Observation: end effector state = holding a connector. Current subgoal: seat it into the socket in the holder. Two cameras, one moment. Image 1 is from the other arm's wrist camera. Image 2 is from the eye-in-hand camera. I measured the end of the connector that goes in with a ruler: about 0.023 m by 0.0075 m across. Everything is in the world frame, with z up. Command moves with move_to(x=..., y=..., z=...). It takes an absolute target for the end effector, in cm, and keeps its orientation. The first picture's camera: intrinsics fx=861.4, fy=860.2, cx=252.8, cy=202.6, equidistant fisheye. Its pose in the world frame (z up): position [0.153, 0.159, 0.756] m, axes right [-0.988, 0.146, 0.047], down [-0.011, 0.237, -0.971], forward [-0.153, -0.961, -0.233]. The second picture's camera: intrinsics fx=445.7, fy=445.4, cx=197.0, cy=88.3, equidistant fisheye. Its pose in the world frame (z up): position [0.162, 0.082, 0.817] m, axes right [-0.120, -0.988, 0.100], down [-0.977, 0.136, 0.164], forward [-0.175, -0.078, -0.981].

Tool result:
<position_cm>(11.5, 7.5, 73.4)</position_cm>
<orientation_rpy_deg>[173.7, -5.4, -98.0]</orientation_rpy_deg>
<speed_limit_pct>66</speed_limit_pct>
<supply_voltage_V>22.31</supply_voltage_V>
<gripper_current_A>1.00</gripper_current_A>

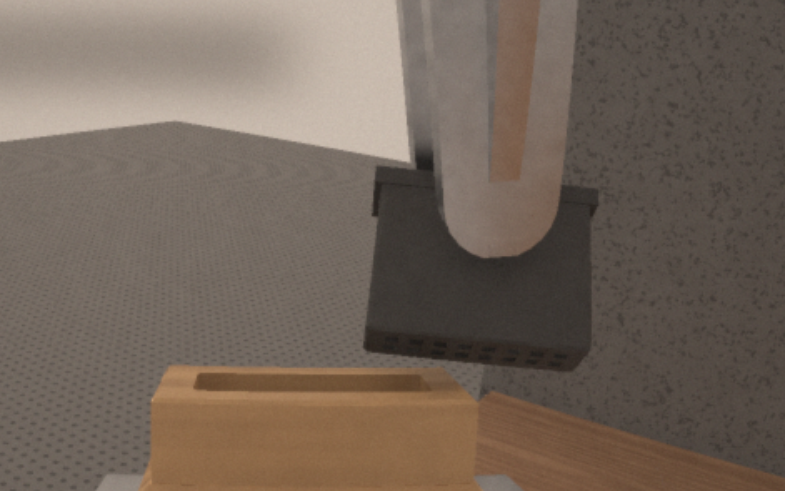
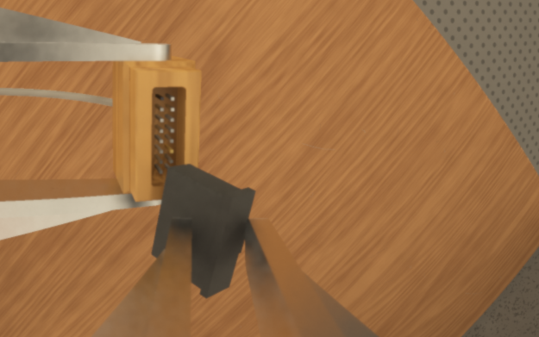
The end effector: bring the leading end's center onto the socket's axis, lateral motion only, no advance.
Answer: move_to(x=13.1, y=7.2, z=73.3)
